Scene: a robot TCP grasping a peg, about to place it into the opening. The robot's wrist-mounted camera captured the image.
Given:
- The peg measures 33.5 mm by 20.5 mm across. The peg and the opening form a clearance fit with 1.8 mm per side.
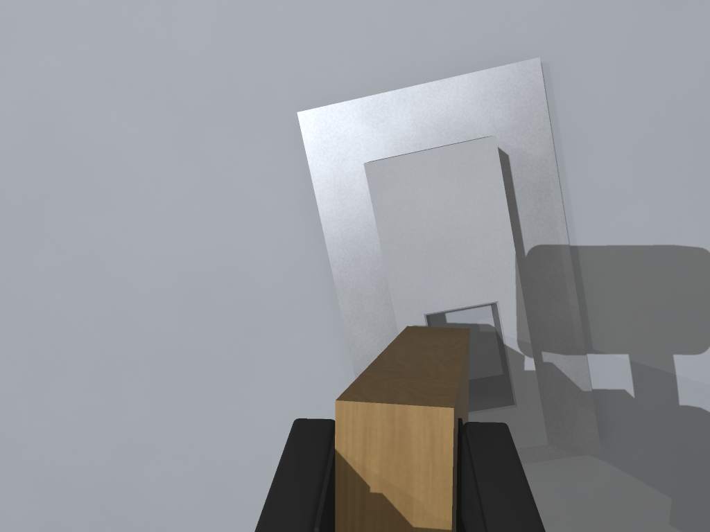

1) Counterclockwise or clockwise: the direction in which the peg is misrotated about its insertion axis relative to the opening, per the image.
clockwise
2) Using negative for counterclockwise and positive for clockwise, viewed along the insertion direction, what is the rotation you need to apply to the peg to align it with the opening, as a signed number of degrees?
-11°
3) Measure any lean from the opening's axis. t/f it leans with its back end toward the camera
true
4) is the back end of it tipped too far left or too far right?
left
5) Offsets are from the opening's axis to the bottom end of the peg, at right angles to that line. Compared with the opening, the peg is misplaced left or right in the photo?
Left
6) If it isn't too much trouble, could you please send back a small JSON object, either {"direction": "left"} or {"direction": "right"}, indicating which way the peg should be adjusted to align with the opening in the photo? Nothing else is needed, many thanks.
{"direction": "right"}
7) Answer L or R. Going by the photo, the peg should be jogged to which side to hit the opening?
R
